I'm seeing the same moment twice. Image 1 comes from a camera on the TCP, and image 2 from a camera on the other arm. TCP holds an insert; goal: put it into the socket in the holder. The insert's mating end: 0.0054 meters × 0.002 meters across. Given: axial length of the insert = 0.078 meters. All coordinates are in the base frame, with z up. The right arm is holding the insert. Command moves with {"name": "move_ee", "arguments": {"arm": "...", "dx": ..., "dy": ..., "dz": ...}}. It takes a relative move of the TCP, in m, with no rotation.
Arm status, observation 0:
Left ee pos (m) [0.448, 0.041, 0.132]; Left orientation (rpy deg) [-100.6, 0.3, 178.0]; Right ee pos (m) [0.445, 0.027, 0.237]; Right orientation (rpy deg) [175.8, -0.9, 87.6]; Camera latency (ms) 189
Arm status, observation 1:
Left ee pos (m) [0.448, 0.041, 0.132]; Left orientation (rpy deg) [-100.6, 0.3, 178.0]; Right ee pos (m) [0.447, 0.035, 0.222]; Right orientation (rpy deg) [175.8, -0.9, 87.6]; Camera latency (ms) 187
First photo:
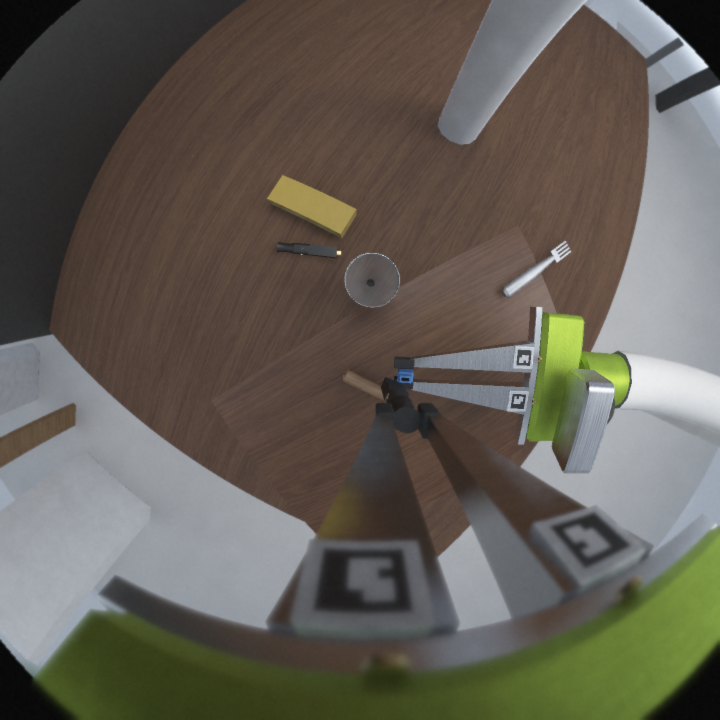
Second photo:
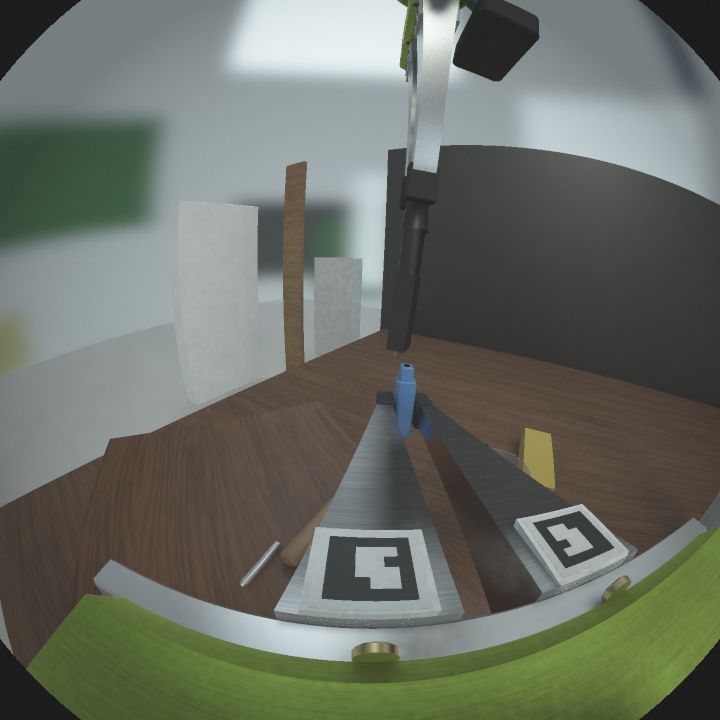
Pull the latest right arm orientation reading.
[175.8, -0.9, 87.6]

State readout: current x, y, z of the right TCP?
[0.447, 0.035, 0.222]

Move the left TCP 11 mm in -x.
{"name": "move_ee", "arguments": {"arm": "left", "dx": -0.011, "dy": 0.000, "dz": 0.000}}

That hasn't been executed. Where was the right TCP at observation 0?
[0.445, 0.027, 0.237]
